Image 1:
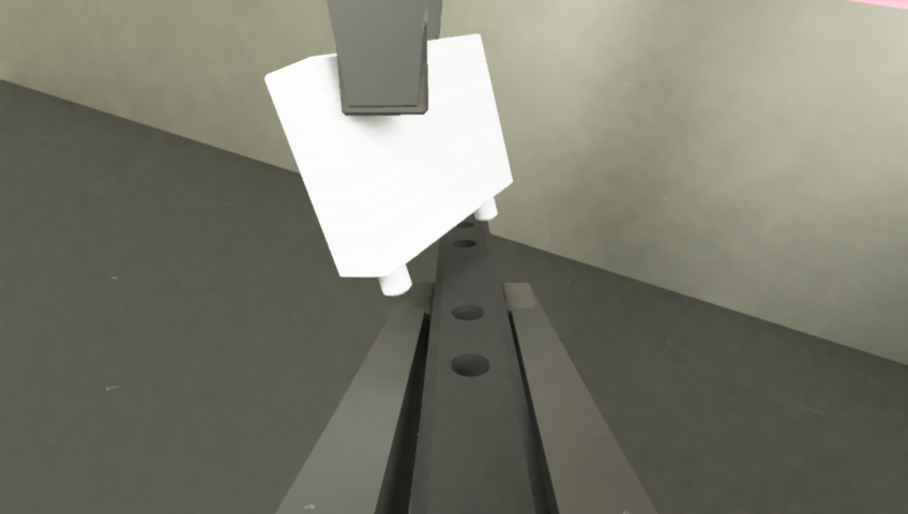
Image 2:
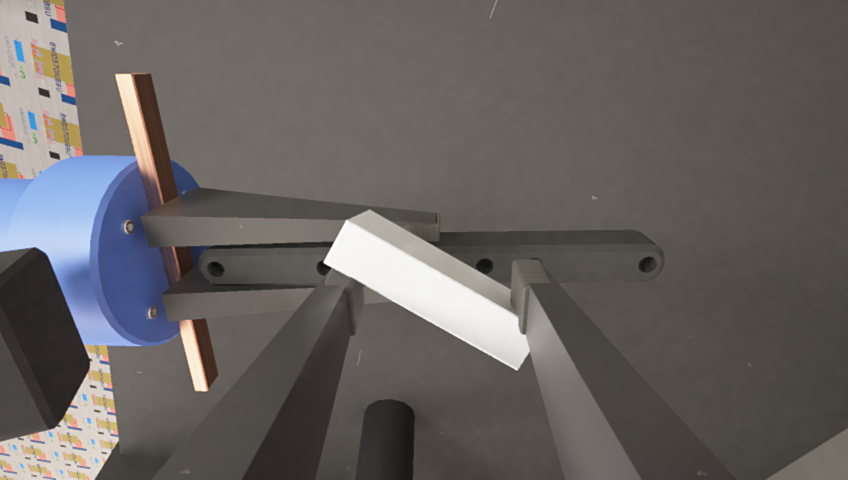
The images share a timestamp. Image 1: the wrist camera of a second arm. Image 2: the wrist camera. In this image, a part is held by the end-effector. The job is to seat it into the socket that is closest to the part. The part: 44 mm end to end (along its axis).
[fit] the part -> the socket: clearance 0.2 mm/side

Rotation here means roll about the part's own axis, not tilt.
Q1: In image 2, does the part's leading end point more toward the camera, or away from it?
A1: away
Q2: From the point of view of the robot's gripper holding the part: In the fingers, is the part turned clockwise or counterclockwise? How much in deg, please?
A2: 31 degrees clockwise
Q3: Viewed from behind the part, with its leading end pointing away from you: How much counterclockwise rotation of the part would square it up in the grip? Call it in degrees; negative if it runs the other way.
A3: 31
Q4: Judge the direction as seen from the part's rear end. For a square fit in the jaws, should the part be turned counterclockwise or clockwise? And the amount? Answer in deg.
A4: 31 degrees counterclockwise
